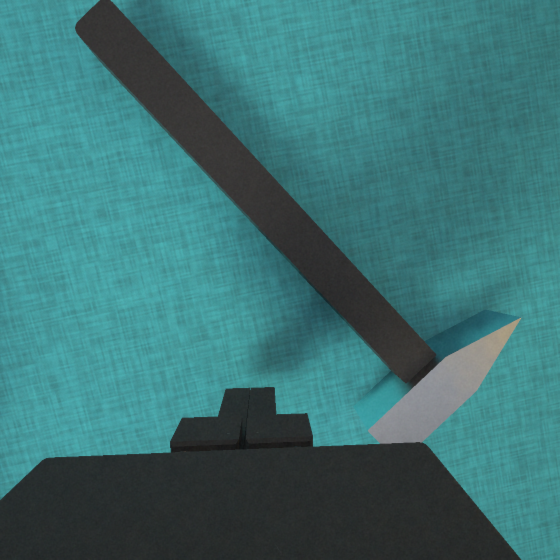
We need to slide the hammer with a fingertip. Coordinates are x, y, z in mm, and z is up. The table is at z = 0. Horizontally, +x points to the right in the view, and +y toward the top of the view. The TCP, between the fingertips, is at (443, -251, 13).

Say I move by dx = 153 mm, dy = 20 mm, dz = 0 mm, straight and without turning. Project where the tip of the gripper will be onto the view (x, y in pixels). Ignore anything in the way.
(553, 354)

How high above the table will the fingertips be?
13 mm

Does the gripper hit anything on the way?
Yes
